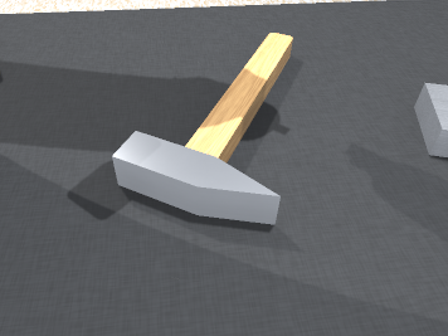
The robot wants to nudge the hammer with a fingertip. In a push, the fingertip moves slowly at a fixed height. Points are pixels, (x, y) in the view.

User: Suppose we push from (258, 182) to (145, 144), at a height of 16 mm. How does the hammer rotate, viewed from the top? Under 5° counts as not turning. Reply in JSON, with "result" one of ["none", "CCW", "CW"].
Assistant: {"result": "CCW"}
